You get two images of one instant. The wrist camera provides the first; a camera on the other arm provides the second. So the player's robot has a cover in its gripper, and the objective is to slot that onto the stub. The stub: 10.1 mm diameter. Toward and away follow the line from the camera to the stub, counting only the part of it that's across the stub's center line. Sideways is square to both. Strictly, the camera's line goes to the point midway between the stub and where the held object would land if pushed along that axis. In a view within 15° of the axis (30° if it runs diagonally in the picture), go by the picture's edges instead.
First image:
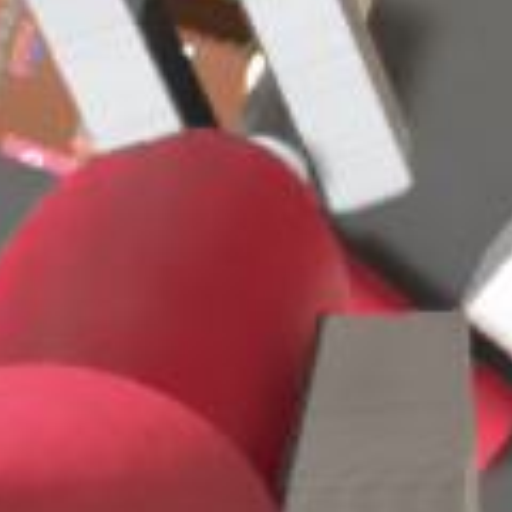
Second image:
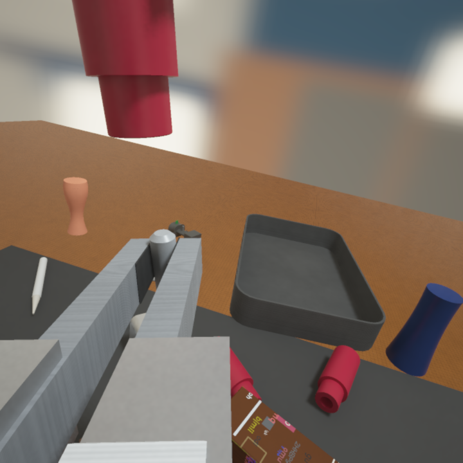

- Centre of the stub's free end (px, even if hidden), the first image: (256, 188)
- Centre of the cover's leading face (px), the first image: (207, 242)
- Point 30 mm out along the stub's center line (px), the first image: (221, 276)
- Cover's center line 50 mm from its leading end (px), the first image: (103, 478)
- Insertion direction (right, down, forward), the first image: [-0.04, -0.32, 0.95]
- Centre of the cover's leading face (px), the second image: (141, 133)
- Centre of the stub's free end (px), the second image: (161, 232)
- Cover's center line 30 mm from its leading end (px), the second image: (127, 21)
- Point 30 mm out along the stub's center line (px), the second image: (153, 155)
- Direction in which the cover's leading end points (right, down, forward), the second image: [0.00, 0.90, 0.43]
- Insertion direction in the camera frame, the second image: [0.00, 0.90, 0.43]
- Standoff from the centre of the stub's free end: 37.8 mm
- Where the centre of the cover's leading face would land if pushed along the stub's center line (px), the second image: (154, 238)
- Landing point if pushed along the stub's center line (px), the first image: (254, 136)
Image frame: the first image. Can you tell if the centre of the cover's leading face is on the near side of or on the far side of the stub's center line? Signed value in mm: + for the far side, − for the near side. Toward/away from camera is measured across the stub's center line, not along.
-5.1
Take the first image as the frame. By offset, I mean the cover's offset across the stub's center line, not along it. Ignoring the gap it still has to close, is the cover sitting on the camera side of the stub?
Yes
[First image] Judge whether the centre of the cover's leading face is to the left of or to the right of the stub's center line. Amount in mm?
Left, 2.2 mm
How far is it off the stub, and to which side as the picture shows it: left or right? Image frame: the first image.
2.2 mm to the left
